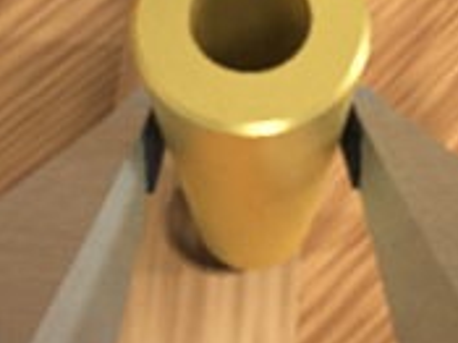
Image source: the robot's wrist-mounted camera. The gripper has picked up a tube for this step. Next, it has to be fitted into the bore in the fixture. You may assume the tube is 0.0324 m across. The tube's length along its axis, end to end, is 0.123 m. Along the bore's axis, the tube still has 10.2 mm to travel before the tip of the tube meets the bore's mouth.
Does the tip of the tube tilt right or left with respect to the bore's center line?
right
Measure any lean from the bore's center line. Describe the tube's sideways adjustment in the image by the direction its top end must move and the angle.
Right, 9°
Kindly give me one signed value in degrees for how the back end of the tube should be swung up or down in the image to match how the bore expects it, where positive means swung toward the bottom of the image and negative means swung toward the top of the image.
+6°
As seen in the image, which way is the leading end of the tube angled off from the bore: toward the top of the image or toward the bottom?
bottom
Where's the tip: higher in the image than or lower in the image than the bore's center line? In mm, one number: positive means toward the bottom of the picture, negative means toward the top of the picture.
0.9
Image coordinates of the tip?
(253, 215)
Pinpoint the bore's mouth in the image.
(221, 215)
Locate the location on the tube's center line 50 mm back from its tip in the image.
(253, 168)
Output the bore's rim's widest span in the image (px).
109 px
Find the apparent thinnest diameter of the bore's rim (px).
106 px
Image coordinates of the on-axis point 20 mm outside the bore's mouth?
(228, 207)
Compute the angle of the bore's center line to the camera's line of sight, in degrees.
9°
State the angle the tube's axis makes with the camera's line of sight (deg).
12°
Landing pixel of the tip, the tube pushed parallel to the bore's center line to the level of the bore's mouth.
(248, 219)
